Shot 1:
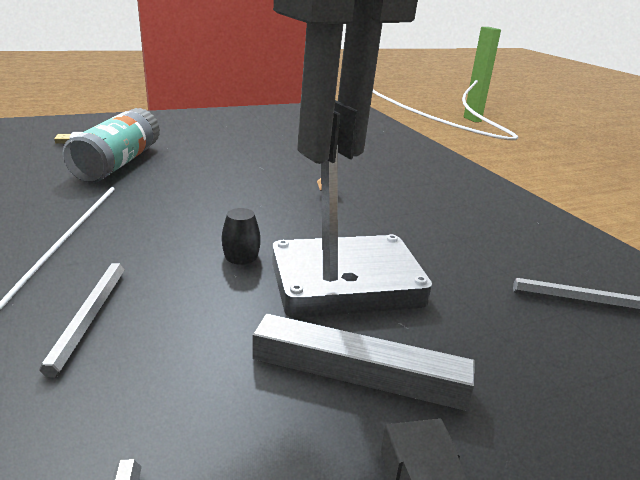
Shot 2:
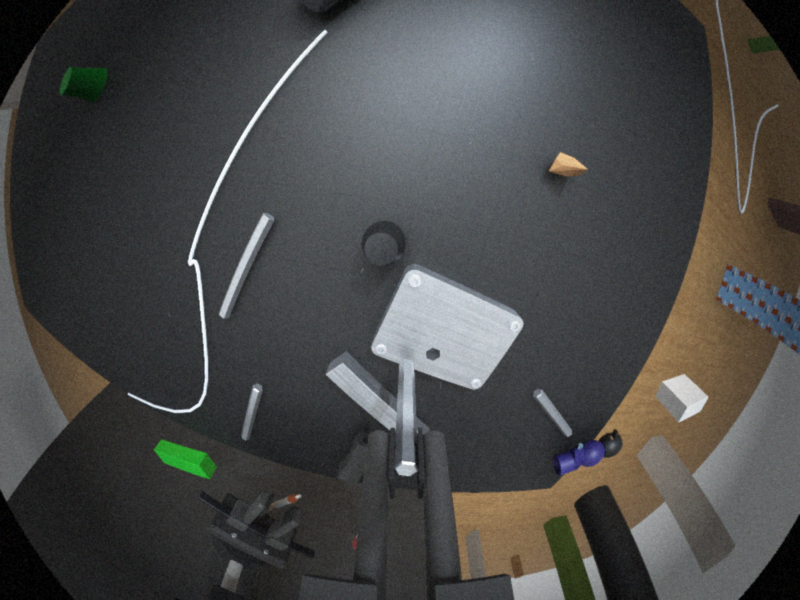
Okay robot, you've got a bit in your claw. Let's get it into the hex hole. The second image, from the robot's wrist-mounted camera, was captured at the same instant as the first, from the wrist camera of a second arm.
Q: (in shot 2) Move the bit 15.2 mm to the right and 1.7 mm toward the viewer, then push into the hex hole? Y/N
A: No. Tilt the bit's back end 7 deg away from the viewer, pivoting on its leading end. Roll it 14 deg clockwise, as seen from its back end. Then make that move, and push it straight in.
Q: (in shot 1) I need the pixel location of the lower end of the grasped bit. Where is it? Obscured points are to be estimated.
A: (330, 278)
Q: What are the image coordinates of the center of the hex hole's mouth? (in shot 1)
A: (349, 277)
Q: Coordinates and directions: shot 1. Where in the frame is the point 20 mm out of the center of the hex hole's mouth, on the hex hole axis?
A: (353, 241)
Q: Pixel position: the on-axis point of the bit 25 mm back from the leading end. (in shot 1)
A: (330, 229)
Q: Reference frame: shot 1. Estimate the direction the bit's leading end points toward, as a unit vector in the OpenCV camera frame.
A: [0.02, 0.92, 0.39]
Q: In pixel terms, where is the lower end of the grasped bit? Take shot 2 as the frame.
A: (406, 364)
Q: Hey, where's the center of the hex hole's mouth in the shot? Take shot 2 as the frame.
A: (433, 354)
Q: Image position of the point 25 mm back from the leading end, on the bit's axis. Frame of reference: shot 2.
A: (406, 389)
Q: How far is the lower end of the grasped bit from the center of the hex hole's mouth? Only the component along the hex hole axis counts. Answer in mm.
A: 5.8 mm
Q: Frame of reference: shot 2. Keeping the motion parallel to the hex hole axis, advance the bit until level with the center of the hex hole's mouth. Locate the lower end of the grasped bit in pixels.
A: (406, 358)
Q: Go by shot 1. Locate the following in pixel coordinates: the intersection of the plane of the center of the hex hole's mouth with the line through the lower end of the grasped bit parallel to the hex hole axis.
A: (329, 288)
